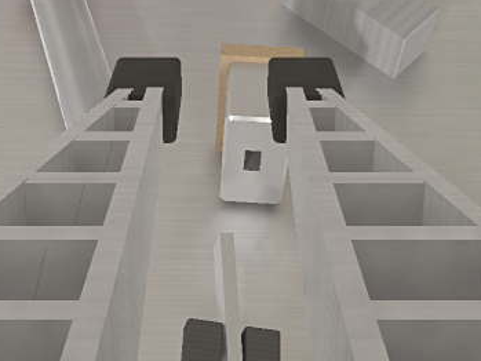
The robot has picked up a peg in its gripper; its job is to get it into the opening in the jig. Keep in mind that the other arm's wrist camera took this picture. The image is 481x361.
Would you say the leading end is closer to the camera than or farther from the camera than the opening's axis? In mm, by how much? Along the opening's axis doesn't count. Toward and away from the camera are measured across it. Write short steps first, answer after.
Leading end at [223, 240], opening at [252, 160]
Gap along the axis ≈ 30.1 mm
Pushed straight in, it lands at [227, 160]
Its miss has a component of 0.4 px farther from the camera
Scale that way ≈ 1.71 px/mm
Offset = 0.4 / 1.71 = 0.2 mm
Answer: 0.2 mm farther
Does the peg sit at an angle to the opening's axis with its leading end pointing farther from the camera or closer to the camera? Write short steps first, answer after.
Leading end at [223, 240]
30 mm back along its center line: [229, 335]
If it were straight, that would be at [218, 332]
The difference has a component of 3.4 px farther from the camera
At about 1.46 px/mm, that's 3.4 / 1.46 = 2.3 mm
Its tail end leans asin(2.3 / 30) = 4° that way, so its leading end points closer to the camera
Answer: closer
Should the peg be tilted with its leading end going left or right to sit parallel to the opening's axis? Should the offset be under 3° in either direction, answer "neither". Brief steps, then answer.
Leading end at [223, 240]
30 mm back along its center line: [229, 335]
If it were straight, that would be at [218, 332]
The difference has a component of 11.2 px right
At about 3.46 px/mm, that's 11.2 / 3.46 = 3.2 mm
Its tail end leans asin(3.2 / 30) = 6° that way, so its leading end points left
Answer: right
